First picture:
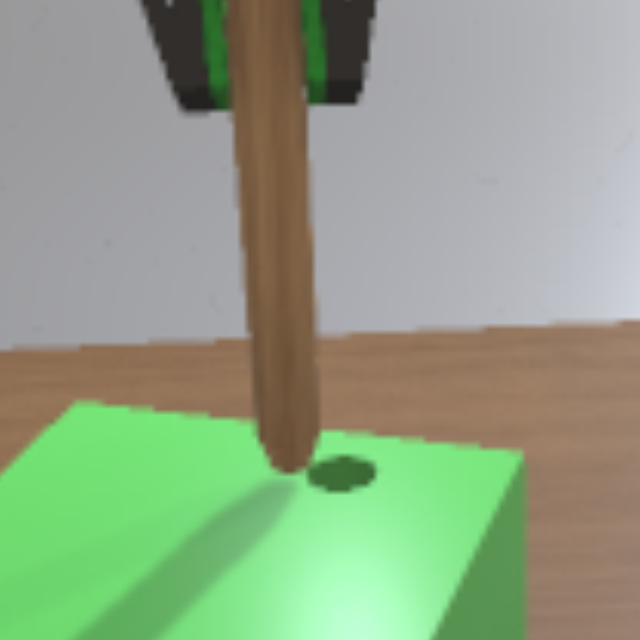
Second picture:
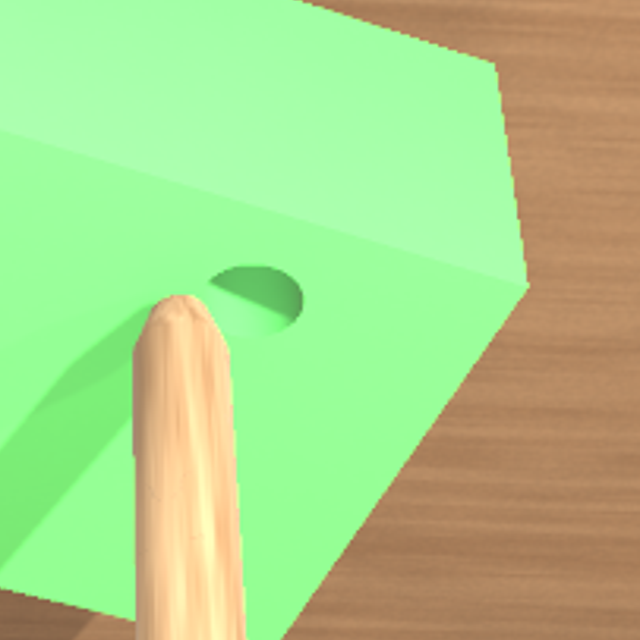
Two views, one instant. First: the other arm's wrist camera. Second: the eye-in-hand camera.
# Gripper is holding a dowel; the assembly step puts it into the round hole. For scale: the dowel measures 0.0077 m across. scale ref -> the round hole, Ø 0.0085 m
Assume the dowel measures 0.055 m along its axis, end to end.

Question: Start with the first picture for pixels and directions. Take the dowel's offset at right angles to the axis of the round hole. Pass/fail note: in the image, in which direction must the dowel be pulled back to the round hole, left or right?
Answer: Right
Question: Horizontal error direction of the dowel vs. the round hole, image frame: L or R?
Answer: L
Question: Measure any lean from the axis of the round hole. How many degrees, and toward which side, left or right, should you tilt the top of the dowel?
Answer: 2.2 degrees, left
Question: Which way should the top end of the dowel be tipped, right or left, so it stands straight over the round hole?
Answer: It should be tipped left.
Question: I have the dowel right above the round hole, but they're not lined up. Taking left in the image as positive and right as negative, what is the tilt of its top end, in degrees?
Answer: -2.2°
